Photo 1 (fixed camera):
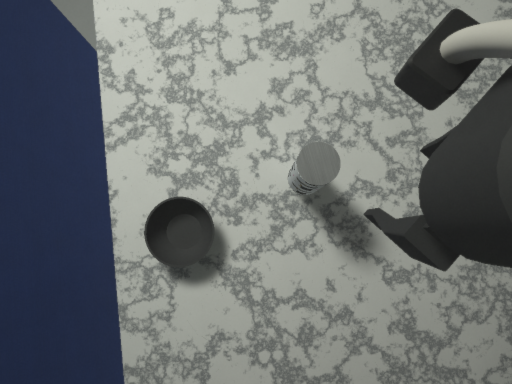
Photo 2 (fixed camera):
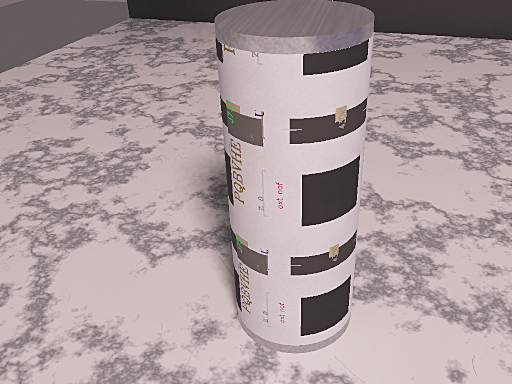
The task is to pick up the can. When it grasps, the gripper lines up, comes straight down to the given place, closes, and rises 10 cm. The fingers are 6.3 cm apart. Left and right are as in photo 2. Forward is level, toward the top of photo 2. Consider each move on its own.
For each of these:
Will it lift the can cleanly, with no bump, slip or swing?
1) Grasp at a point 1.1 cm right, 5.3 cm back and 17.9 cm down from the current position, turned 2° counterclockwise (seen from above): Yes.
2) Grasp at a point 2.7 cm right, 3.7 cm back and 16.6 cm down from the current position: No.
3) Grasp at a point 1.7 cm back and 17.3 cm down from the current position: No.
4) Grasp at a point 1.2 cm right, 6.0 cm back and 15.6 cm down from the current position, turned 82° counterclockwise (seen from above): Yes.
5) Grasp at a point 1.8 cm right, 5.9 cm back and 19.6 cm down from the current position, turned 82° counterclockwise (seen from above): Yes.
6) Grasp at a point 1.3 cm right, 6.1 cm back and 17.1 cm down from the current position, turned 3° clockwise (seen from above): Yes.
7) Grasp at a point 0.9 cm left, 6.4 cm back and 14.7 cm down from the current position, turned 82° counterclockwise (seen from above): No.
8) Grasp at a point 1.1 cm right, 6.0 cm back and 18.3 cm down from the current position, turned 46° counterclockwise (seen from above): Yes.
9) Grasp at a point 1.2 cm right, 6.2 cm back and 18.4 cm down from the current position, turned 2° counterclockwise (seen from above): Yes.
